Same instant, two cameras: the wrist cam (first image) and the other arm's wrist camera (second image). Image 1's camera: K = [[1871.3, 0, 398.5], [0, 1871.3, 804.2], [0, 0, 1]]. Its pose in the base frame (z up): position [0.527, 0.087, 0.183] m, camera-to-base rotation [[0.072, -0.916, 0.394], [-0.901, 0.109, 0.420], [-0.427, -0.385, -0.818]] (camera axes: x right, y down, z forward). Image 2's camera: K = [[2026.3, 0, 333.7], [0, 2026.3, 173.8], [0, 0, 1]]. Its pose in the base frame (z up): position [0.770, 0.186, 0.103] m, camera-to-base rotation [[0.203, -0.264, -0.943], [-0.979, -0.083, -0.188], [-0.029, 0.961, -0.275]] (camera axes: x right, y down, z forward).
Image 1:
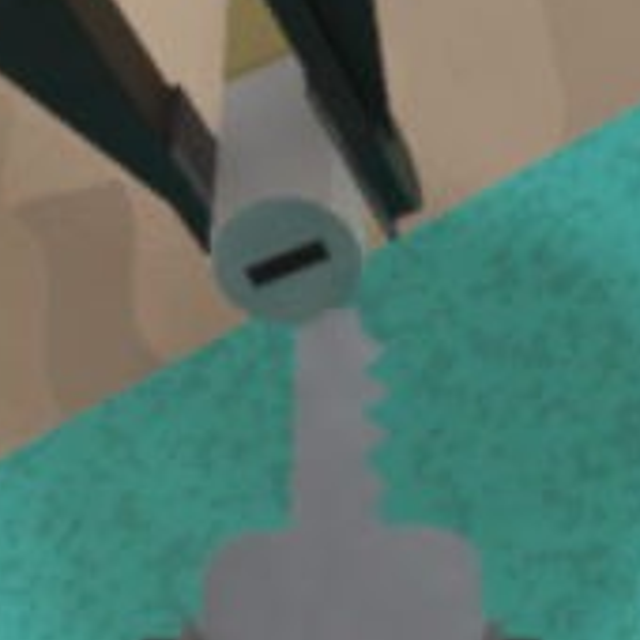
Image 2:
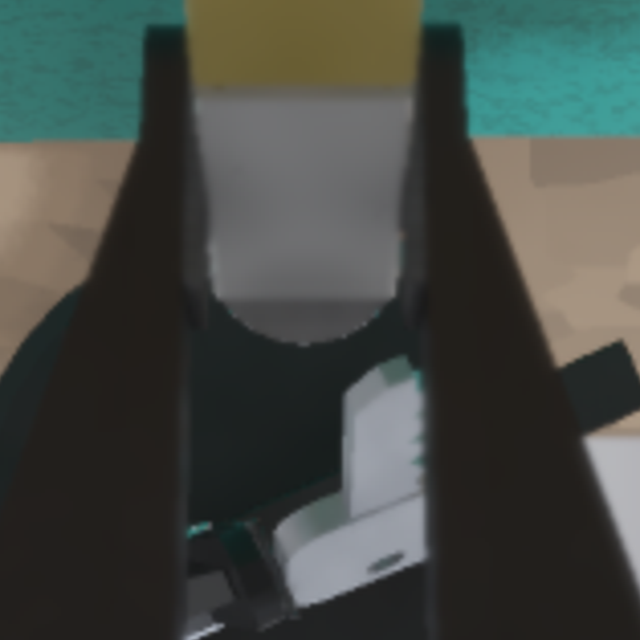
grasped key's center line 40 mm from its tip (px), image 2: (380, 539)
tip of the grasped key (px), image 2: (396, 371)
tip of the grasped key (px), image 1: (344, 318)
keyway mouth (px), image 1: (287, 263)
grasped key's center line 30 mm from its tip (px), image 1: (342, 572)
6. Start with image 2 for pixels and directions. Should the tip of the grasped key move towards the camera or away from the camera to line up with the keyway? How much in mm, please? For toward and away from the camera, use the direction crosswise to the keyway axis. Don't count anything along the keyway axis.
away, 2 mm
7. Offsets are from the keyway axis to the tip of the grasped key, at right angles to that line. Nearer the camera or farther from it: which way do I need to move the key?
Farther from it.
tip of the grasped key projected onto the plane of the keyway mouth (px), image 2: (404, 290)
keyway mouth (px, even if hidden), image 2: (304, 253)
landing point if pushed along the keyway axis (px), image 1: (343, 210)
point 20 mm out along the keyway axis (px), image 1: (283, 410)
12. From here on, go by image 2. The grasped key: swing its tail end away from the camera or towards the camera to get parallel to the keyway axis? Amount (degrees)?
away, 1°
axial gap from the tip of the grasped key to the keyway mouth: 15 mm
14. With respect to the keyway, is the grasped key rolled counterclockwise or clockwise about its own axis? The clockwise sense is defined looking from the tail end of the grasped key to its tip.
clockwise
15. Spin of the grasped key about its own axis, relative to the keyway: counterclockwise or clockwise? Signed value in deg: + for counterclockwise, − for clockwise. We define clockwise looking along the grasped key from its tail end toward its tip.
-22
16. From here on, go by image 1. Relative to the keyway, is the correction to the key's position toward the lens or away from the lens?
Away from the lens
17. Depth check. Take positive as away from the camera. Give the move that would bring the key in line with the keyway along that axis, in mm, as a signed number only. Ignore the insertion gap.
+6
